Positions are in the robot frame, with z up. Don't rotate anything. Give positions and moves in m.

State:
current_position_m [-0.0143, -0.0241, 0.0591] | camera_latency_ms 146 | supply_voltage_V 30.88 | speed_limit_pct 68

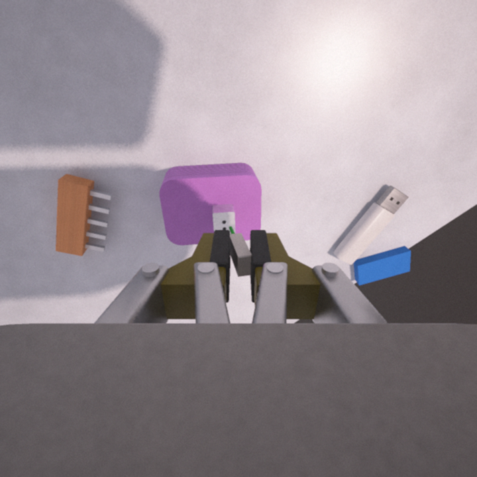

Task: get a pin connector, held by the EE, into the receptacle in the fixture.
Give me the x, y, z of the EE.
[-0.0143, -0.0241, 0.0591]
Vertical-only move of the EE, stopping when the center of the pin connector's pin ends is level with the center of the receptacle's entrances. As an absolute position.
[-0.0143, -0.0241, 0.0417]
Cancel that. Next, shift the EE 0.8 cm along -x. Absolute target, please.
[-0.0223, -0.0241, 0.0591]
